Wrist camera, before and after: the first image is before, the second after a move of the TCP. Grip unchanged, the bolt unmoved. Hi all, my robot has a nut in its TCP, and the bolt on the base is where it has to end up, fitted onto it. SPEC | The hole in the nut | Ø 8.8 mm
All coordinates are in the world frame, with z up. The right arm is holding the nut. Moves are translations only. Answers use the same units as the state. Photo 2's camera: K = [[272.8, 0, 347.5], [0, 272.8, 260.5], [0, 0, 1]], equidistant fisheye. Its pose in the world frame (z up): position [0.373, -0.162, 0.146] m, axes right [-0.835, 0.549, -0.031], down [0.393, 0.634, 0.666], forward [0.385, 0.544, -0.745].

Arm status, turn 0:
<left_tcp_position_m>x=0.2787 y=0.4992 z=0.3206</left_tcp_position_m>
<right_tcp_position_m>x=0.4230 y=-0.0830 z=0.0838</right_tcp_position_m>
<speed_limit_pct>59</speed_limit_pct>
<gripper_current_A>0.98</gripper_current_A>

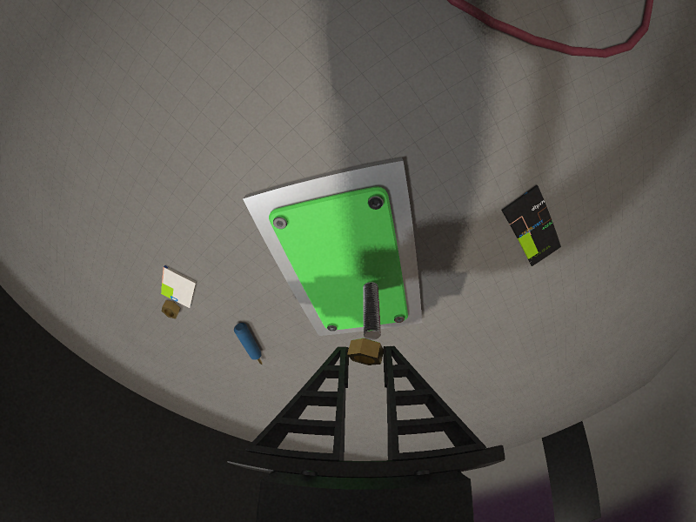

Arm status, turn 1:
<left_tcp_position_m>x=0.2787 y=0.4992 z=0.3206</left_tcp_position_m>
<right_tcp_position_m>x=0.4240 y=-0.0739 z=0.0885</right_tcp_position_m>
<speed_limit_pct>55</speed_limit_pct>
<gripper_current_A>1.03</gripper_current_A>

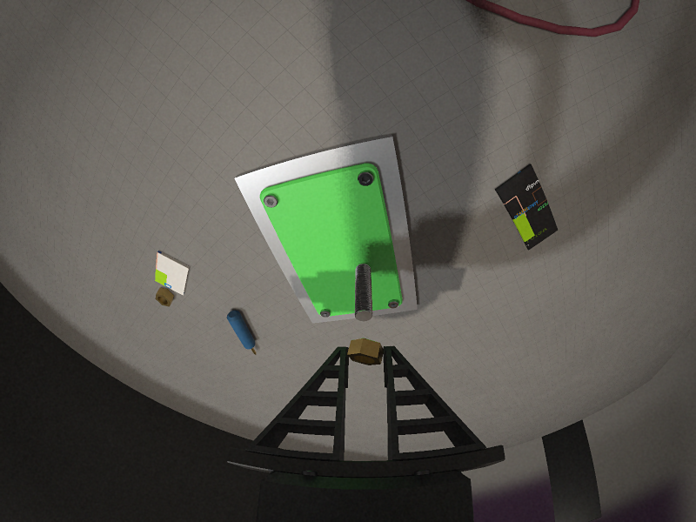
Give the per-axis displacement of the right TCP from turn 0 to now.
x=0.0010 y=0.0091 z=0.0047
